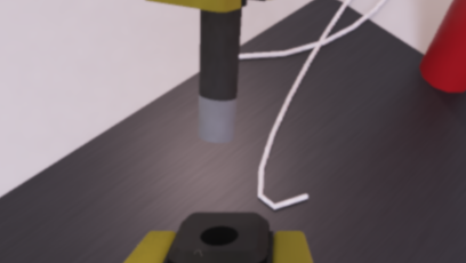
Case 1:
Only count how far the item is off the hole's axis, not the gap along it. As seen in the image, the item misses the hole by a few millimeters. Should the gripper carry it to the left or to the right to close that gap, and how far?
To the left, 1.2 mm

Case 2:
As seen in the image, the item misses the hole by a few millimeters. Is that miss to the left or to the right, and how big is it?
To the right, 1.2 mm

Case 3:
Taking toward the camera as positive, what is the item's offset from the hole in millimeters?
-1.4 mm

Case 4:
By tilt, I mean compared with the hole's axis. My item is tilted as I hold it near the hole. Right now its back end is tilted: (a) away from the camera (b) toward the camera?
b

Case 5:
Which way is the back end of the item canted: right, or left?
It's canted right.

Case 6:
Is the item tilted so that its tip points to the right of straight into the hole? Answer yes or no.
no

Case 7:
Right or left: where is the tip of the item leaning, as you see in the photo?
left
